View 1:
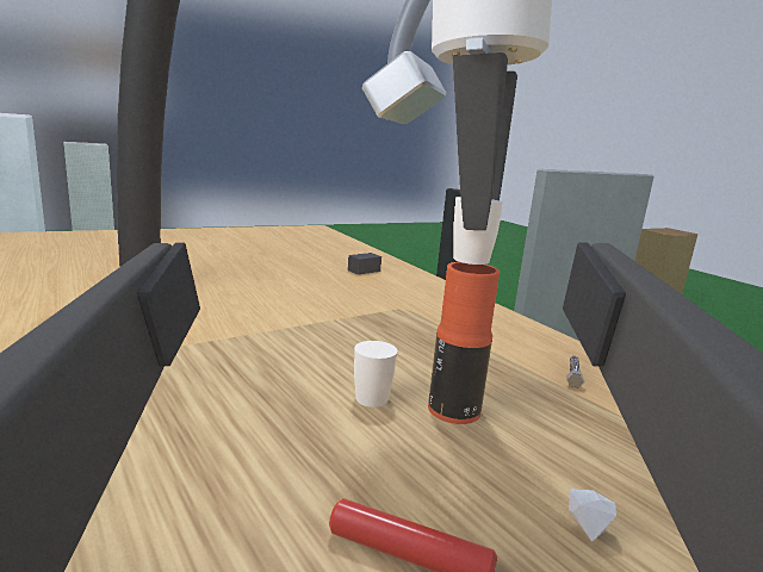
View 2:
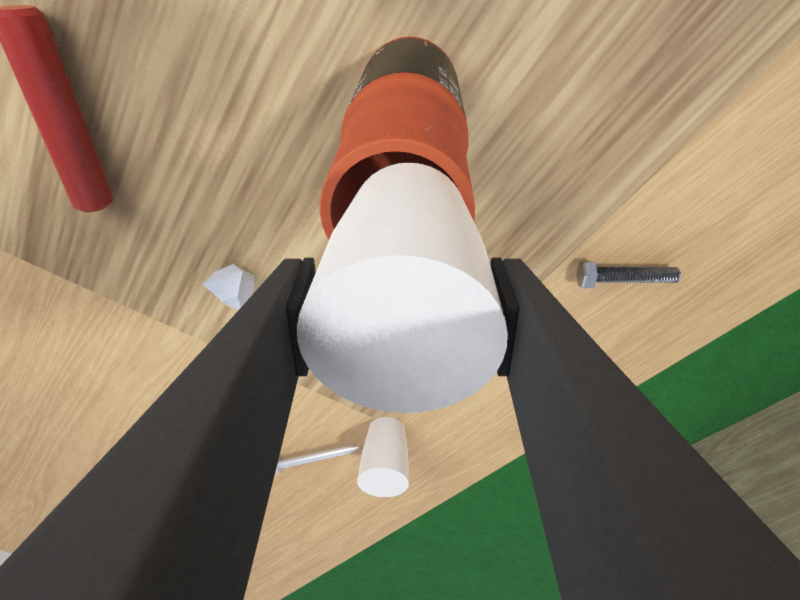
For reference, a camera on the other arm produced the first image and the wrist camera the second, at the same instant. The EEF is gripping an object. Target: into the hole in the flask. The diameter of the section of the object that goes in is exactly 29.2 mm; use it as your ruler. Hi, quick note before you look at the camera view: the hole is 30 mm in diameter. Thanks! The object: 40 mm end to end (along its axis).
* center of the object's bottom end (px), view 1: (471, 260)
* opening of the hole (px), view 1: (473, 268)
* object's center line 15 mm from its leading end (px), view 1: (474, 238)
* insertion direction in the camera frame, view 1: [-0.08, 0.95, 0.29]
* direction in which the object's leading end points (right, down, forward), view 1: [-0.08, 0.95, 0.29]
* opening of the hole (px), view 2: (396, 216)
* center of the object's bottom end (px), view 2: (408, 216)
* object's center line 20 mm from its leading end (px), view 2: (405, 268)
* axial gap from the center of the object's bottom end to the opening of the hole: 4.6 mm
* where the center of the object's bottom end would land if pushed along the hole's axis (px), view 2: (409, 206)
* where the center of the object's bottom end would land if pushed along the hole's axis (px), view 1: (470, 266)
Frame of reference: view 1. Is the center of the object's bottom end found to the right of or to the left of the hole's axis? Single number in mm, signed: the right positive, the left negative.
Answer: -2.0
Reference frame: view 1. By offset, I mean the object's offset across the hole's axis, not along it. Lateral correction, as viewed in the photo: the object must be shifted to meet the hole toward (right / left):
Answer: Right
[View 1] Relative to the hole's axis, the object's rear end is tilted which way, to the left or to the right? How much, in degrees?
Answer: 0 degrees
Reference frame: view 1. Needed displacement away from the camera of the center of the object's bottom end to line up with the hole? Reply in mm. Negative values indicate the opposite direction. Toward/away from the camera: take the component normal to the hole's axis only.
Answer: -3.2
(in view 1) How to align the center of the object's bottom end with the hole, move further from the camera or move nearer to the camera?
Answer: nearer
